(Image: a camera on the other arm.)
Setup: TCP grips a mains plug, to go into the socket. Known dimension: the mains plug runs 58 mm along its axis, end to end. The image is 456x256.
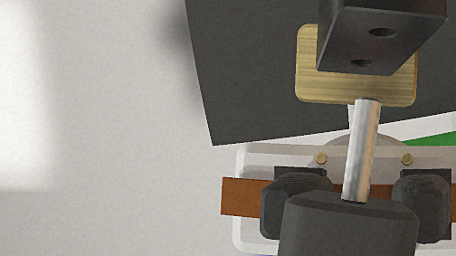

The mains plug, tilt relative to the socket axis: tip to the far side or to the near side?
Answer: Near side

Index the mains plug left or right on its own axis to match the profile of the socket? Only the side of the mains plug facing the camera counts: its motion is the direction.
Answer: Right

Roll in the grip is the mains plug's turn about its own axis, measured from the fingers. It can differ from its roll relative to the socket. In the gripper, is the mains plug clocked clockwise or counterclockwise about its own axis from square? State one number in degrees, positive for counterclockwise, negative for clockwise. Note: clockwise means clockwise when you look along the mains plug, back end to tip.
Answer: -1

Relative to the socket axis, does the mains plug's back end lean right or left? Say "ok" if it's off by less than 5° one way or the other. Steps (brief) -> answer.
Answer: Tip at [368, 107]
20 mm back along its center line: [353, 213]
If it were straight, that would be at [367, 214]
The difference has a component of 13.3 px left
At about 5.52 px/mm, that's 13.3 / 5.52 = 2.4 mm
Its back end leans asin(2.4 / 20) = 7° that way, so its tip points right
=> Left
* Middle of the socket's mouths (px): [370, 49]
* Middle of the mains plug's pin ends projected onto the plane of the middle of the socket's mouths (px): [369, 45]
